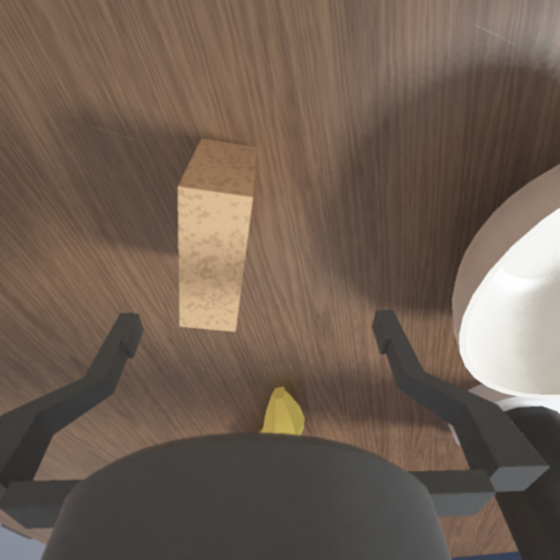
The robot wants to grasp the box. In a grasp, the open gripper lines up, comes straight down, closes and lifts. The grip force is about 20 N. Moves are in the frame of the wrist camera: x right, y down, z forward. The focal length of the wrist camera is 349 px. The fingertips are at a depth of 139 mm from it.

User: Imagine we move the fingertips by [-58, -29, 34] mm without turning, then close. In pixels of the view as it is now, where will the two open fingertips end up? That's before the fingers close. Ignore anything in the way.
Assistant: [50, 253] and [238, 252]

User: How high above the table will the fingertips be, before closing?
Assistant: 14 mm

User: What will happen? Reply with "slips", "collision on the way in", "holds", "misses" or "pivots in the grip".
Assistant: collision on the way in

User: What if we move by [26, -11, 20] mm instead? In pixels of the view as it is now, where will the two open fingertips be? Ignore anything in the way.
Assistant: [216, 292] and [417, 290]

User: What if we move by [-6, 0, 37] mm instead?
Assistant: [158, 311] and [341, 309]

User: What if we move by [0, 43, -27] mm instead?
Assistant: [107, 466] and [395, 459]

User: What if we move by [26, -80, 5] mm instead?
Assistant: [210, 125] and [431, 125]

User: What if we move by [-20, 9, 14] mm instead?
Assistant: [109, 337] and [320, 334]

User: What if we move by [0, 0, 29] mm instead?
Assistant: [166, 314] and [357, 311]

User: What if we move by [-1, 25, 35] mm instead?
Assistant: [167, 362] and [352, 359]

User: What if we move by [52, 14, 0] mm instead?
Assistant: [274, 355] and [503, 352]
